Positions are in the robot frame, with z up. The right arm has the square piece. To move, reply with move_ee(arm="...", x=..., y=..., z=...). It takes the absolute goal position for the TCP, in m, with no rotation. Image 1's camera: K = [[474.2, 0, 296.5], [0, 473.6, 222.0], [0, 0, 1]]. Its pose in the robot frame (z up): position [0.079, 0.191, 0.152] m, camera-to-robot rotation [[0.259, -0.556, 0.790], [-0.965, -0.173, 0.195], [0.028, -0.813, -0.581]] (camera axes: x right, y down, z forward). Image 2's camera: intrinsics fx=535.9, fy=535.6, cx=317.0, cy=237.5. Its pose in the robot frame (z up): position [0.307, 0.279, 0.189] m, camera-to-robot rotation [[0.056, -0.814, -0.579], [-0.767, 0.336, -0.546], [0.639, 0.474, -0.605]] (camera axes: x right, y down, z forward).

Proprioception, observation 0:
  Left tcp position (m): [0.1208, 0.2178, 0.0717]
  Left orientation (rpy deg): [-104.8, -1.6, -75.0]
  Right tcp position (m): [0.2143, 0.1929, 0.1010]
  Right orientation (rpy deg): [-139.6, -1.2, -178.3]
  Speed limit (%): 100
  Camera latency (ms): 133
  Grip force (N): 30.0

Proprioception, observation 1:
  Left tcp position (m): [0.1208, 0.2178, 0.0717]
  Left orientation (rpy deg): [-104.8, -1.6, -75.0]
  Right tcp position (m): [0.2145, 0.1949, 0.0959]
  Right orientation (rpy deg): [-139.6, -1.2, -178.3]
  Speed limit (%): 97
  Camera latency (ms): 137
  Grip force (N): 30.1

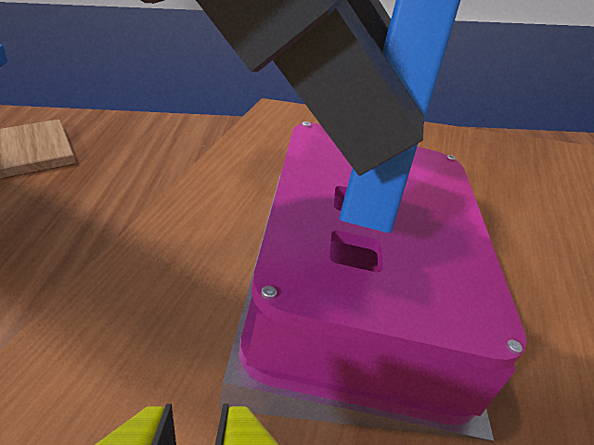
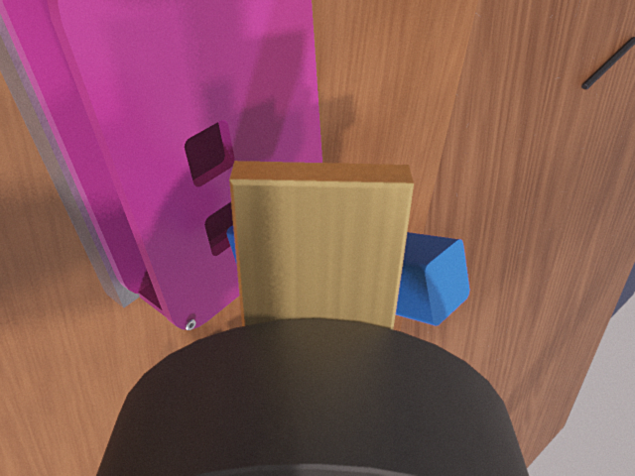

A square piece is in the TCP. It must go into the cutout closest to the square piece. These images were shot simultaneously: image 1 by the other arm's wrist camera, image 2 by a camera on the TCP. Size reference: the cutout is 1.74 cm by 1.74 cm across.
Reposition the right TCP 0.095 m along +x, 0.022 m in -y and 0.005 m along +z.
move_ee(arm="right", x=0.3095, y=0.1729, z=0.1009)
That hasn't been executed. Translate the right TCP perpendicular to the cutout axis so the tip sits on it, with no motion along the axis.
move_ee(arm="right", x=0.2145, y=0.1944, z=0.0958)
